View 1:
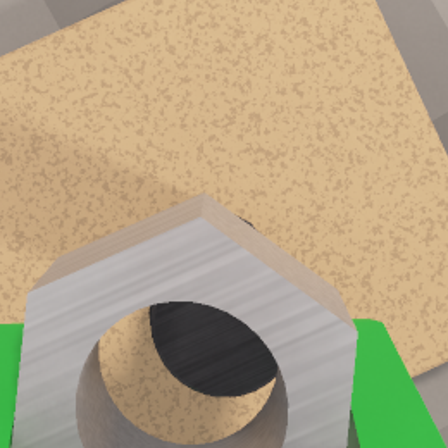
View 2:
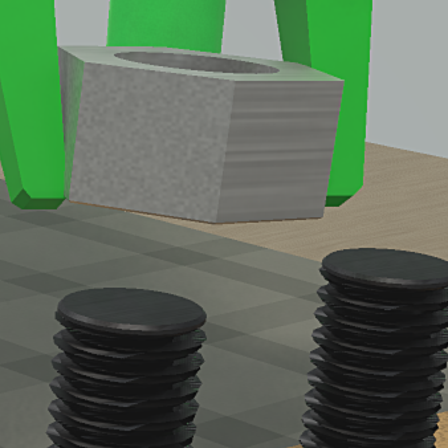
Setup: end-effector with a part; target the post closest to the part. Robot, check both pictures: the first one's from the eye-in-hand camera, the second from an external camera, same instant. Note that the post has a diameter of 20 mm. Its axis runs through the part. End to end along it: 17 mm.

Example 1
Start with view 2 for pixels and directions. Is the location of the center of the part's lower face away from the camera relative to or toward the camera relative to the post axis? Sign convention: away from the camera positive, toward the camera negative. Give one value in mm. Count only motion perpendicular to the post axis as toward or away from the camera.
1.7

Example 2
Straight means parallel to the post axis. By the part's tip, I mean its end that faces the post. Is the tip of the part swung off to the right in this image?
No.

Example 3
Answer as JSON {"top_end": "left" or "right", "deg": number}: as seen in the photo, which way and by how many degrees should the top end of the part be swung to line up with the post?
{"top_end": "left", "deg": 2}

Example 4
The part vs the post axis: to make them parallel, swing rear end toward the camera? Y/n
yes

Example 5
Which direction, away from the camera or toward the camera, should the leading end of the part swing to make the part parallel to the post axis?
away
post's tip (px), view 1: (225, 323)
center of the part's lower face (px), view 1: (188, 353)
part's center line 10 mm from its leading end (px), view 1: (184, 383)
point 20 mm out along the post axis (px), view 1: (234, 367)
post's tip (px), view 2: (132, 305)
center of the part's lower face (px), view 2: (178, 197)
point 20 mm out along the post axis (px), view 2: (146, 152)
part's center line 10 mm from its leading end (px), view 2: (188, 118)
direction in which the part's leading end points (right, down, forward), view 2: [-0.08, 0.95, 0.31]
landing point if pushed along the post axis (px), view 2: (168, 305)
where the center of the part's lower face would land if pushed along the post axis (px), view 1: (187, 323)

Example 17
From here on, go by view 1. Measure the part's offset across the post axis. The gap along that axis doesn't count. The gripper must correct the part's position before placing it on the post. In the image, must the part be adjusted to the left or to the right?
To the right
